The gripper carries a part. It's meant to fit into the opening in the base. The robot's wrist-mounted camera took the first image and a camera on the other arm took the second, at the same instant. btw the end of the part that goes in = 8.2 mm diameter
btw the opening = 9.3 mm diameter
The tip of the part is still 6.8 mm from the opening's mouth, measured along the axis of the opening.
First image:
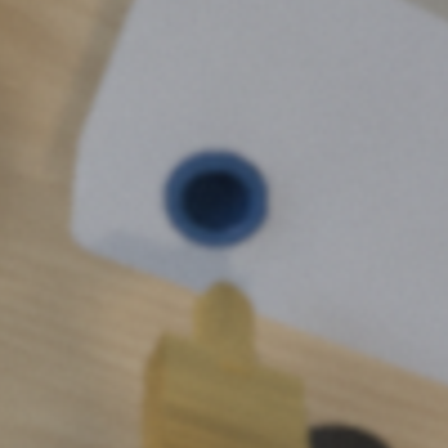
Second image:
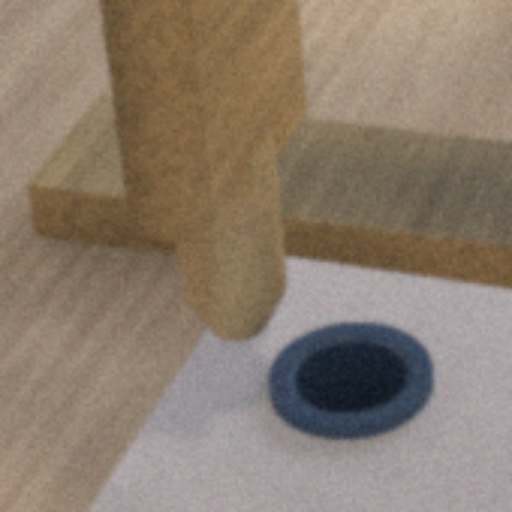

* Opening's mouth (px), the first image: (216, 204)
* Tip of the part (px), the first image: (223, 294)
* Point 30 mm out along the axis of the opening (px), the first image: (215, 368)
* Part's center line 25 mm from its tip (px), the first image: (224, 433)
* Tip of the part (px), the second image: (239, 323)
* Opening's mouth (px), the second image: (350, 372)
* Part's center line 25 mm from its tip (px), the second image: (210, 54)
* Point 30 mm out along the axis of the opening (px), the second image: (326, 57)
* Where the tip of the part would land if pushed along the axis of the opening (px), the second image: (246, 391)
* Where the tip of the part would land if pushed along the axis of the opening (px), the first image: (223, 260)
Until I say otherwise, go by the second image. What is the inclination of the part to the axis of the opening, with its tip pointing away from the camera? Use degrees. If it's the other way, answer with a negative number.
+1
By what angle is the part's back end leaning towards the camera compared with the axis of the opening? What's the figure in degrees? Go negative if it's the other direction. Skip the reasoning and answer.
+1
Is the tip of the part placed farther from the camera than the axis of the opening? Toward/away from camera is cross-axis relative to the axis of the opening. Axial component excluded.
No
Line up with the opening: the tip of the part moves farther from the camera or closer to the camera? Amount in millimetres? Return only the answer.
Farther, 0.9 mm
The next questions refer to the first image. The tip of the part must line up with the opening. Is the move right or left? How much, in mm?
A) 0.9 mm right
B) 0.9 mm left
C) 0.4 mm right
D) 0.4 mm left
B
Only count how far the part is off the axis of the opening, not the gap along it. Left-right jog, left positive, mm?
0.9 mm
